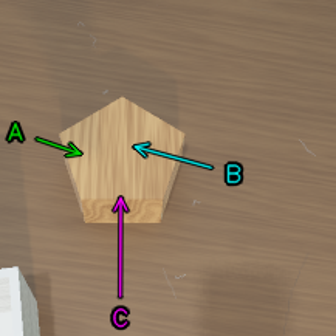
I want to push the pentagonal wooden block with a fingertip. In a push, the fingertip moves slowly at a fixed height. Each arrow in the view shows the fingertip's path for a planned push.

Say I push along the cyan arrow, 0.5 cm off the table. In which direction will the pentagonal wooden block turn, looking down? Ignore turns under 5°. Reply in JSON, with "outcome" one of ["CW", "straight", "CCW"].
{"outcome": "CCW"}
